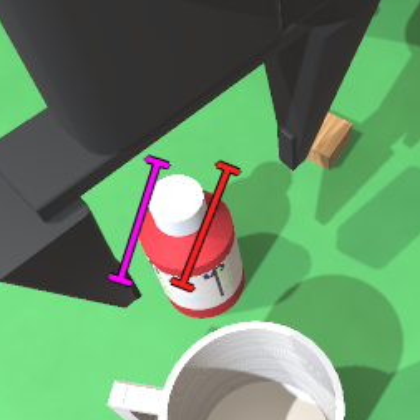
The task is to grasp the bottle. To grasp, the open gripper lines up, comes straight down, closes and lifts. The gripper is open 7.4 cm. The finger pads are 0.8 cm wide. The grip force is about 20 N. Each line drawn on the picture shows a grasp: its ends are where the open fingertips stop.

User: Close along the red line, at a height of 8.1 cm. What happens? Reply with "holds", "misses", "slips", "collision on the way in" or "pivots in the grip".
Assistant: slips
